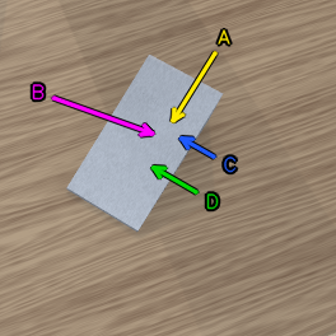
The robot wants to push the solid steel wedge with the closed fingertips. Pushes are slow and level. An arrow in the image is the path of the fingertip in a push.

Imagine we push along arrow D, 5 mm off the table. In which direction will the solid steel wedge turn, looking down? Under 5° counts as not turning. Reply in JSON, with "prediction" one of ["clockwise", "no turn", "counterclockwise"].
{"prediction": "clockwise"}
